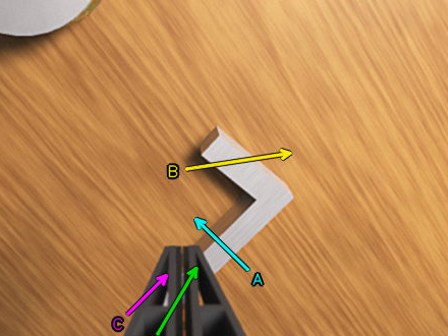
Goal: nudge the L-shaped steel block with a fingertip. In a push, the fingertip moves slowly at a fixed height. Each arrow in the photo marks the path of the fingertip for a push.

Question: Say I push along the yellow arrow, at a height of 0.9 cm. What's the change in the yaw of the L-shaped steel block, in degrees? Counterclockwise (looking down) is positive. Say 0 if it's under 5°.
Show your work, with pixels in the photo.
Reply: The push goes from (186, 168) to (289, 153).
In the photo, it goes mostly right.
The center of mass is at (224, 220).
The push's line passes above the center of mass.
Pushing right, above the center of mass, turns it clockwise.
Answer: -44
